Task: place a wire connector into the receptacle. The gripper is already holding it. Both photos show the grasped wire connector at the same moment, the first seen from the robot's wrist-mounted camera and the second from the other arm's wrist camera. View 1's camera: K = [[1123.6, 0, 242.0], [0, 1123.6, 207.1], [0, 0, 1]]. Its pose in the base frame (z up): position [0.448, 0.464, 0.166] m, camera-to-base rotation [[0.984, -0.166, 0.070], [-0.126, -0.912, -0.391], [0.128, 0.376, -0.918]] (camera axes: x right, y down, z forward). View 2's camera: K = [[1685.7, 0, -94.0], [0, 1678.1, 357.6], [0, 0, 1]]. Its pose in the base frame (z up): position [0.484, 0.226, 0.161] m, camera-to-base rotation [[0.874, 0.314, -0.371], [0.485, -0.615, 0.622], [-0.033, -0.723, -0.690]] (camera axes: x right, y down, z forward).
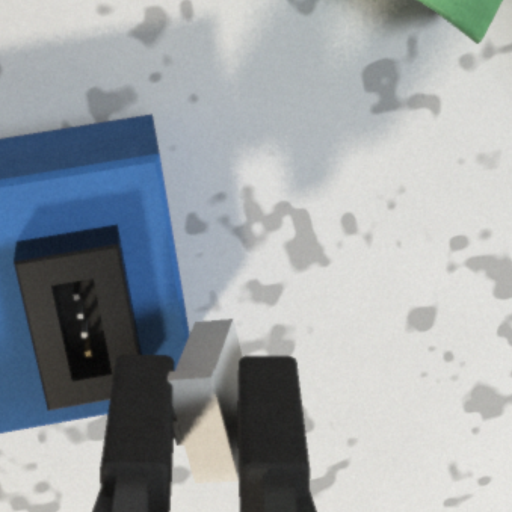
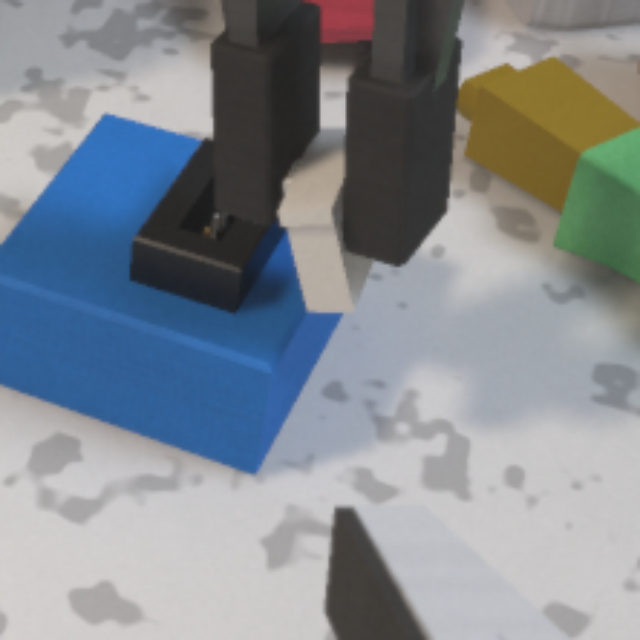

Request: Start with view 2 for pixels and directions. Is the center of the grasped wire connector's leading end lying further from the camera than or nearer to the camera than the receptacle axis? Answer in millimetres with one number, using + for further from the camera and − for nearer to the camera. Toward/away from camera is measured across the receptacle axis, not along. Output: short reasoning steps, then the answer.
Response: View 2: leading end at (346, 273), receptacle at (222, 199)
View 1: leading end at (225, 364), receptacle at (82, 330)
Let g be the gap along the axis, d the offset away from view 2's camera, and s the offset to the right in view 2
s ≈ 16.1 mm
In view 2 it looks -7.2 mm out along the axis: 0.79 g + 0.61 d - 0.03 s = -7.2
In view 1 it looks 4.9 mm out along the axis: 0.47 g - 0.8 d - 0.37 s = 4.9
Solving: g = 1.4 mm, d = -12.8 mm
Final answer: -12.8

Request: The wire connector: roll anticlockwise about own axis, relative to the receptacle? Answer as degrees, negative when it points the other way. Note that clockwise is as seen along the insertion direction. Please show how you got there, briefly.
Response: Across its leading end, its midline runs from (324, 274) to (370, 273)
Matched to the receptacle, that would run from (324, 272) to (369, 275)
So it's rolled about 5° anticlockwise
Final answer: +5

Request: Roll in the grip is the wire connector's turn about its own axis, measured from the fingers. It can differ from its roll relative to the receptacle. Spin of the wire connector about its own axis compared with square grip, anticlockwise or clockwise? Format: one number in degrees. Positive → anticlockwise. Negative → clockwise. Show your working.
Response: Across its leading end, its midline runs from (324, 274) to (370, 273)
Square in the fingers, that would run from (326, 270) to (368, 277)
So it's rolled about 13° anticlockwise
Final answer: +13

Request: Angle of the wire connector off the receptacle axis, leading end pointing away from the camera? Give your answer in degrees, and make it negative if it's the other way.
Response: -2

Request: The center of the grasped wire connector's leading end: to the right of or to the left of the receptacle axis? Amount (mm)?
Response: 16.1 mm right

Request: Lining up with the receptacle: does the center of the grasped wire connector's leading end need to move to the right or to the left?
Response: Left

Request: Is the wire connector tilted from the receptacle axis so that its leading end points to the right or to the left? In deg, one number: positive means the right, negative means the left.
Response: +18

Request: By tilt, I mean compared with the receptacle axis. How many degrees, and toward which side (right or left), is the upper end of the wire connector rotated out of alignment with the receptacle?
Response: 18° to the left
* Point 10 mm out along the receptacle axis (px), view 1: (82, 367)
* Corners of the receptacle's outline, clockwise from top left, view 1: (50, 285), (93, 278), (112, 374), (71, 381)
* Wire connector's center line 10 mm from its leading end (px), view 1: (211, 407)
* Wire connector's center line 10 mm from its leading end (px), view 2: (331, 205)
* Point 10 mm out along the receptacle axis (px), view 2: (229, 135)
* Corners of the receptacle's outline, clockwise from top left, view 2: (222, 161), (265, 173), (221, 240), (177, 227)
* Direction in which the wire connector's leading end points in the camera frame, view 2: [0.33, 0.76, 0.56]
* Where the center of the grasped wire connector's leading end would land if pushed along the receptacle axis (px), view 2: (345, 282)
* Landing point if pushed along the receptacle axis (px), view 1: (224, 359)
